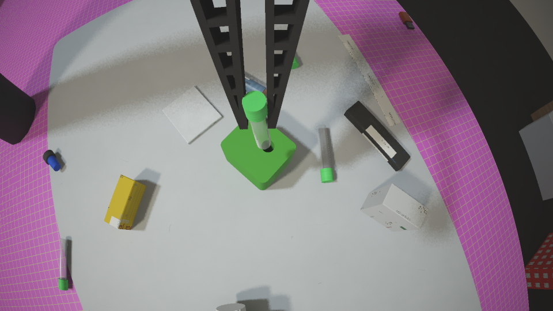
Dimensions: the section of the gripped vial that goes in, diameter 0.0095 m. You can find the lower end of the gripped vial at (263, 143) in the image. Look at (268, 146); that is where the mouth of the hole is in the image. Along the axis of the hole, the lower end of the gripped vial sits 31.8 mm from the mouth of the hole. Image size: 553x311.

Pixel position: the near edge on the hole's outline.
(267, 152)
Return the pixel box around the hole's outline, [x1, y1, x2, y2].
[261, 140, 274, 152]
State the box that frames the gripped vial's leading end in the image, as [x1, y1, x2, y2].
[257, 137, 270, 149]
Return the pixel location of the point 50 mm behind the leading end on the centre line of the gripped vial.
(255, 106)
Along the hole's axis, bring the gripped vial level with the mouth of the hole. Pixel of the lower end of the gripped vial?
(263, 157)
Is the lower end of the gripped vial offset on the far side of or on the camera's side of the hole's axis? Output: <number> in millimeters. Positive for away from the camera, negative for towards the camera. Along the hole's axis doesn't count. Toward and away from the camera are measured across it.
-10
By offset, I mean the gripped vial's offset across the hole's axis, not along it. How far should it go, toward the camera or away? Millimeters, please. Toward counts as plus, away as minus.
-10 mm
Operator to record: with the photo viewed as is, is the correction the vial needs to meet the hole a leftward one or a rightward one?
Rightward
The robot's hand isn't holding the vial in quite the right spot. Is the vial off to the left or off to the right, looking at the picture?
It's off to the left.
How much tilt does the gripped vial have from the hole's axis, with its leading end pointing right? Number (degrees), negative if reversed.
6
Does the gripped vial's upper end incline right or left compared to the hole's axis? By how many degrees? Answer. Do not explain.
Left, 6 degrees
